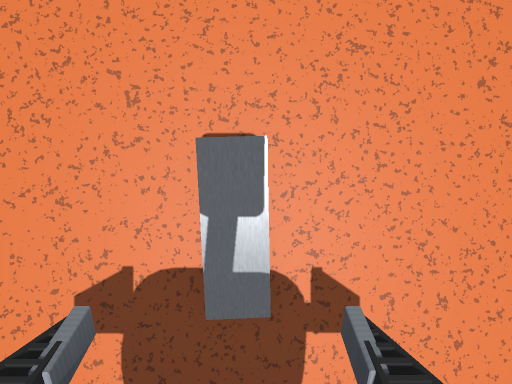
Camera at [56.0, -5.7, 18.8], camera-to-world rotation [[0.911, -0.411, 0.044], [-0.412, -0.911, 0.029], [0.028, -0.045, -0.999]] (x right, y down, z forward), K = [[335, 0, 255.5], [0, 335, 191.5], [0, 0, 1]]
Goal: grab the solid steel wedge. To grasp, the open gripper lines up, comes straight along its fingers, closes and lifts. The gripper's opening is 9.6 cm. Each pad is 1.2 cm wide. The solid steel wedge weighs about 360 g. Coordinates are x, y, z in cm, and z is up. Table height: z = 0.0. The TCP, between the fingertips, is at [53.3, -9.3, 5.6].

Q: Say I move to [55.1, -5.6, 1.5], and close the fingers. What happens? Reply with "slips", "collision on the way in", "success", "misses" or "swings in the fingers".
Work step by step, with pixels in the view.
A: Open fingertips: [135, 210] and [321, 212]
Their height above the table: 1.5 cm
Way in: clear.
The fingers overlap it by 0.3 cm from their tips.
Width at the pads: 3.4 cm
Once gripped, the pads press on it head-on.
Weight: about 360 g
Center of mass: [234, 208]
The pads can hold that.
Answer: success

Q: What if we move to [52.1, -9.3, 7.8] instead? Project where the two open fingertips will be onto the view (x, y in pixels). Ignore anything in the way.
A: [27, 359] and [328, 358]

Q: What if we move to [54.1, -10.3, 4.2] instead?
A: [137, 322] and [360, 322]

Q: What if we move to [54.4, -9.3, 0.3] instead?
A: [156, 278] and [332, 279]

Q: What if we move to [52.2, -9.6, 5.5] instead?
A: [70, 337] and [319, 337]

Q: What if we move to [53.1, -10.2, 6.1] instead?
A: [94, 349] and [352, 348]

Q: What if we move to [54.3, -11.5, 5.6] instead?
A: [142, 361] and [390, 360]
